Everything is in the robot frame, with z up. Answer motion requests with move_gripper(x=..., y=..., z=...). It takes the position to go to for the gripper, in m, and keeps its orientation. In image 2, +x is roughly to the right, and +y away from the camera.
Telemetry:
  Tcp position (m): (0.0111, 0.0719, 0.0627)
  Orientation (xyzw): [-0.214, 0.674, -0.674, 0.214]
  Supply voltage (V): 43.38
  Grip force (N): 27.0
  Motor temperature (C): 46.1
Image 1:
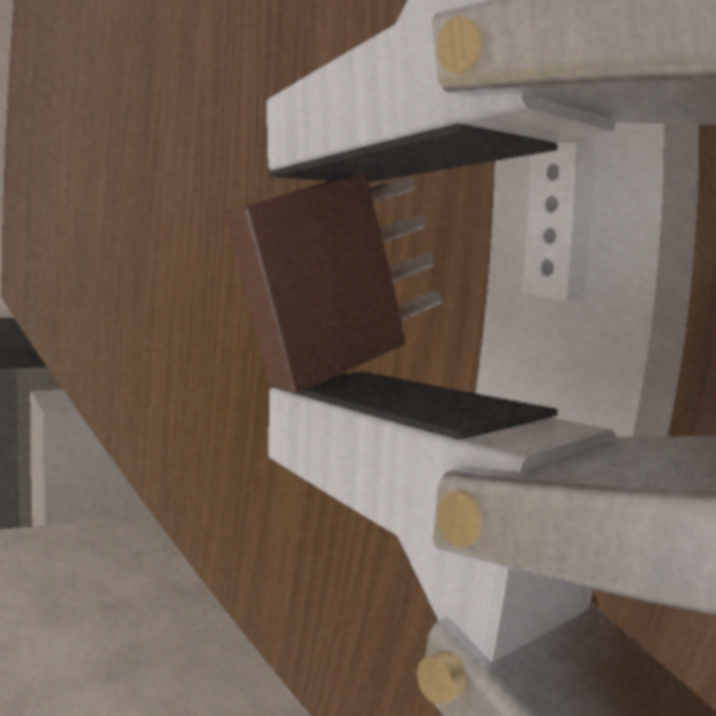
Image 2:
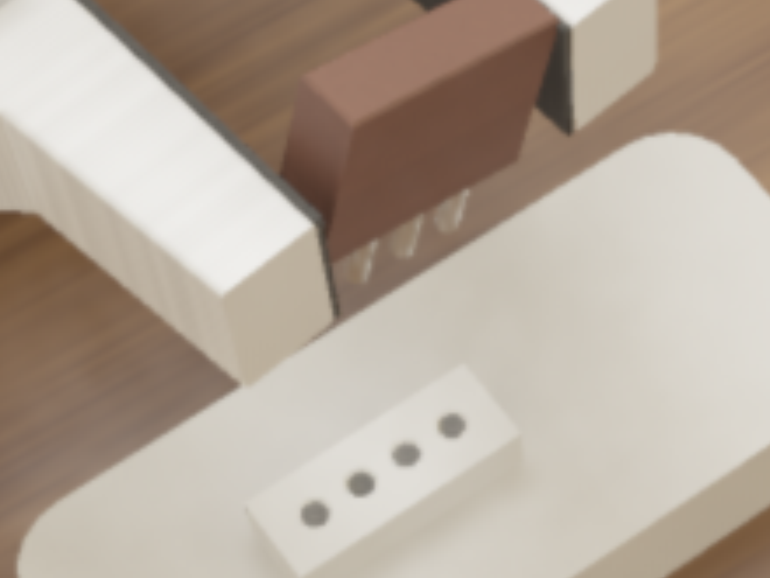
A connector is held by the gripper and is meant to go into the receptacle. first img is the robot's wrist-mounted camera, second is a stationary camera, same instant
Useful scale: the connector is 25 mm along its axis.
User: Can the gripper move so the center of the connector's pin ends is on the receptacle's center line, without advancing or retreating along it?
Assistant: move_gripper(x=0.0086, y=0.0685, z=0.0627)
